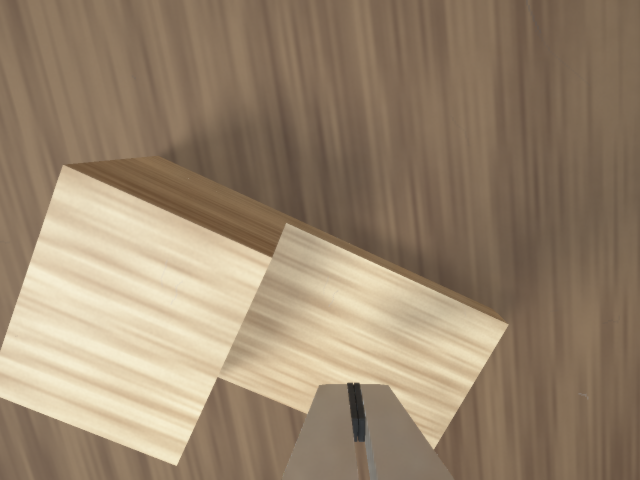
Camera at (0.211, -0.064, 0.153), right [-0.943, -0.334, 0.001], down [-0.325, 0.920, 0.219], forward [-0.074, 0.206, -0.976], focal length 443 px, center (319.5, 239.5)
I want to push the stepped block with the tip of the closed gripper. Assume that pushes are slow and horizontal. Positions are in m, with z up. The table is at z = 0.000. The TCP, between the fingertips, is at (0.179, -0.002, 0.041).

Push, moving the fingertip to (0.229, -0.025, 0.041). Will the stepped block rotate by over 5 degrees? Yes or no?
Yes

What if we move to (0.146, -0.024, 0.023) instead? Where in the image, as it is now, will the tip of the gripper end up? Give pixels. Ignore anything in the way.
(470, 332)

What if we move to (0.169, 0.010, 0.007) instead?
(358, 375)

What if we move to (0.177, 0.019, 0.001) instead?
(331, 381)

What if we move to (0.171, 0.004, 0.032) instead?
(367, 399)

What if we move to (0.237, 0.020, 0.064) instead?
(91, 453)
